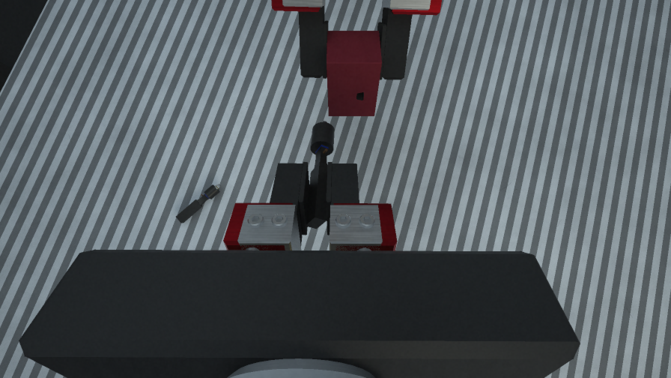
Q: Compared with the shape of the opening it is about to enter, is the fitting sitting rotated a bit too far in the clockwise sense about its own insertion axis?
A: Yes
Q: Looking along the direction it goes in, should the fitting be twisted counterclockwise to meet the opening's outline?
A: Yes.
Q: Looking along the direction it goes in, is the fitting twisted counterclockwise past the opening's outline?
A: No.
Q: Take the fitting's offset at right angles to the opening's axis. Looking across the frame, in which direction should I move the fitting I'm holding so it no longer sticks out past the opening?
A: To the right.
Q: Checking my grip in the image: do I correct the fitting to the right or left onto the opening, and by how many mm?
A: Right, 18.4 mm
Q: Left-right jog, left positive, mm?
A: -18.4 mm
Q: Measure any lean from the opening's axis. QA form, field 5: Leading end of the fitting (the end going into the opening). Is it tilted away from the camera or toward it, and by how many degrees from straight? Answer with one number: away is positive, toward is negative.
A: 3°
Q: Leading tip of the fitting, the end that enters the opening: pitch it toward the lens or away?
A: Toward the lens
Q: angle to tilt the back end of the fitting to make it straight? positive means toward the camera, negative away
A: -3°
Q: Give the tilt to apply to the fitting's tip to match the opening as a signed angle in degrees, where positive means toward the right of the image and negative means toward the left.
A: -2°
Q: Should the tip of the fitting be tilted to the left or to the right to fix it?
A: The tip should be tilted to the left.
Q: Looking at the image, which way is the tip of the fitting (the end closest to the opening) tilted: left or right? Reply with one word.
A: right
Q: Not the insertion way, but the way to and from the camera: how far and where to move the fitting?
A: 10.0 mm closer to the camera
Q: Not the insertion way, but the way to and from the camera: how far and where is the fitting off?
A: 10.0 mm too far from the camera
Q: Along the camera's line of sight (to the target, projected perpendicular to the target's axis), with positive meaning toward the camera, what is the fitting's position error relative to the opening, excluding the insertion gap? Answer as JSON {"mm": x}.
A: {"mm": -10.0}
